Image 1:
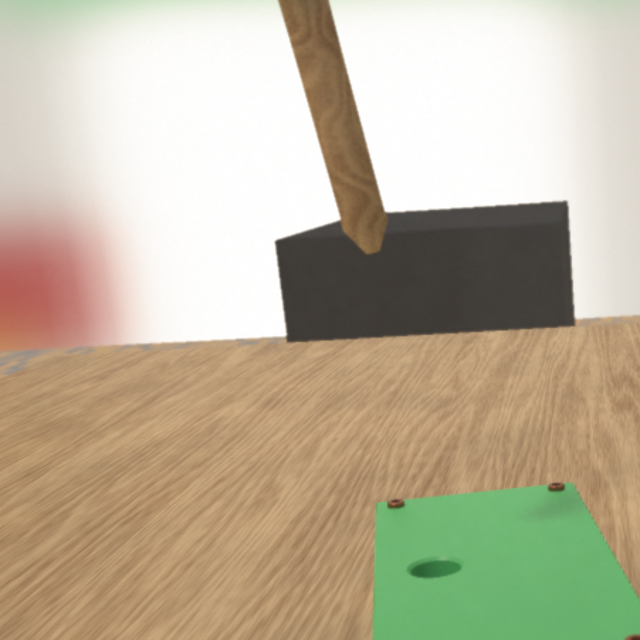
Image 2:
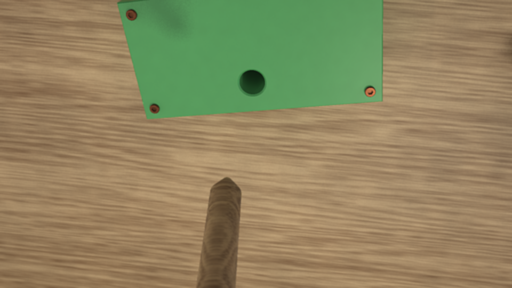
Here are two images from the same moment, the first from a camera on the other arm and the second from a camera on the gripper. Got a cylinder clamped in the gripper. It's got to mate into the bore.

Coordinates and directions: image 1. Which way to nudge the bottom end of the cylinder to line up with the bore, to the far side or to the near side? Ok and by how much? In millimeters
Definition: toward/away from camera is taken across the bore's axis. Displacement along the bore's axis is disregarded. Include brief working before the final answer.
Image 1: tip at (372, 252), bore at (435, 566)
Image 2: tip at (227, 180), bore at (252, 82)
Let g be the gap along the axis, d the offset away from image 1's camera, and s the offset to the right in image 1
s ≈ -6.6 mm
In image 1 it looks 66.6 mm out along the axis: 0.93 g + 0.36 d + 0.01 s = 66.6
In image 2 it looks 1.8 mm across the axis (right is positive): -0.91 d - 0.41 s = 1.8
Solving: g = 71.3 mm, d = 1.0 mm
=> Near side, 1.0 mm
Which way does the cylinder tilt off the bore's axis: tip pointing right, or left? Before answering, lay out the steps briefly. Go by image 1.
Tip at (372, 252)
30 mm back along its center line: (332, 105)
If it were straight, that would be at (357, 102)
The difference has a component of 24.7 px left
At about 5.03 px/mm, that's 24.7 / 5.03 = 4.9 mm
Its rear end leans asin(4.9 / 30) = 9° that way, so its tip points right
=> Right
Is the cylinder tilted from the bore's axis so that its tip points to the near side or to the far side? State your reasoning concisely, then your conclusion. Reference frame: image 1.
If it were straight, the cylinder would be seen about 85° from end-on
It's seen about 82° from end-on
Its rear end leans 85 - 82 = 3° to the near side, so its tip points to the far side
=> Far side
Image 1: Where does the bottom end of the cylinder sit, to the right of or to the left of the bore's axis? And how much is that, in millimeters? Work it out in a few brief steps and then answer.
Tip at (372, 252), bore at (435, 566)
Gap along the axis ≈ 71.1 mm
Pushed straight in, it lands at (406, 568)
Its miss has a component of 29.6 px left
Scale that way ≈ 4.46 px/mm
Offset = 29.6 / 4.46 = 6.6 mm
=> Left, 6.6 mm
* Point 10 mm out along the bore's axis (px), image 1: (431, 525)
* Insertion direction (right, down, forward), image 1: [0.06, 0.96, 0.26]
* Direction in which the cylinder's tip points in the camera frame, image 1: [0.21, 0.92, 0.34]
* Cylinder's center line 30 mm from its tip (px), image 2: (219, 257)
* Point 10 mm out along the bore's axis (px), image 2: (249, 90)
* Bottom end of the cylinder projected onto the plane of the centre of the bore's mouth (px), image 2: (251, 96)
